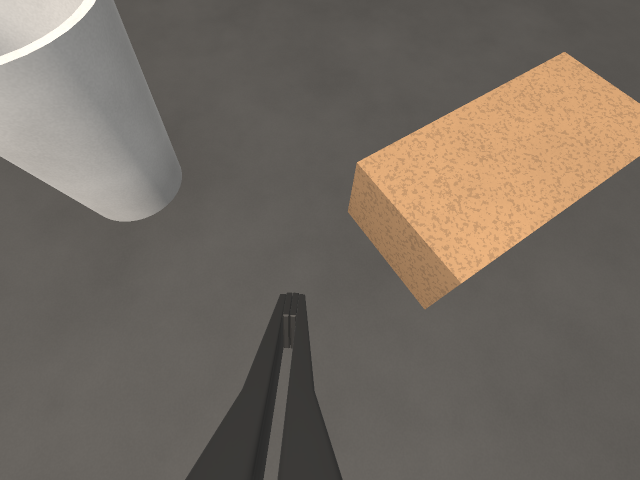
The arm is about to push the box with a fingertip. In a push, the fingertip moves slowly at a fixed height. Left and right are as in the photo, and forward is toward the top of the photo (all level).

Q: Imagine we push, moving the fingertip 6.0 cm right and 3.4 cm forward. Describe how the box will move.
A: It slides along with almost no turn.

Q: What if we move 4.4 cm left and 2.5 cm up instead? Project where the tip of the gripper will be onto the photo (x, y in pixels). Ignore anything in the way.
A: (163, 291)

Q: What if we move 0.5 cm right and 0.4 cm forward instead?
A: (304, 299)
